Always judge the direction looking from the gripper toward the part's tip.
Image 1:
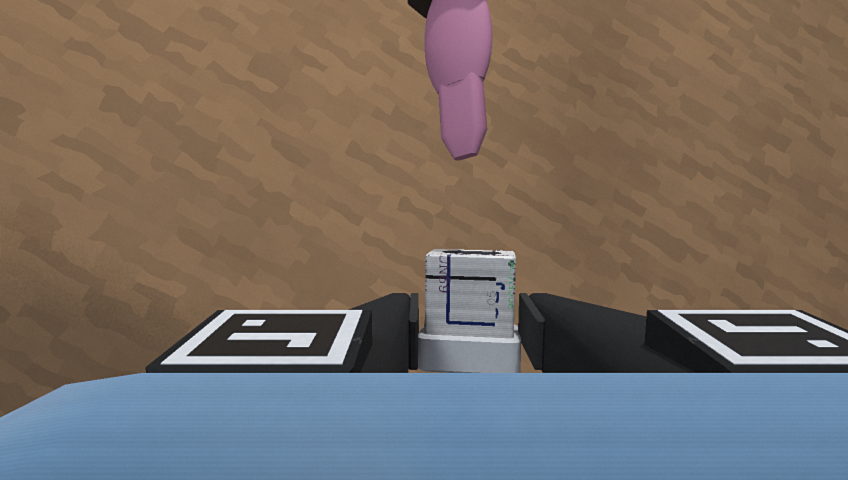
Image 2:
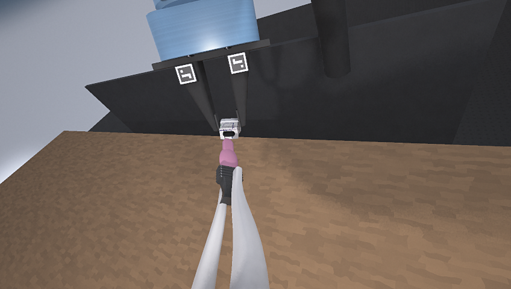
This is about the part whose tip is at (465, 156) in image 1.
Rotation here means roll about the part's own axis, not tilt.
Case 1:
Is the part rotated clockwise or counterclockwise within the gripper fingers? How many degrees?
12° counterclockwise
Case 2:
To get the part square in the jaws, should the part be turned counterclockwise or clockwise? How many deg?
12° clockwise
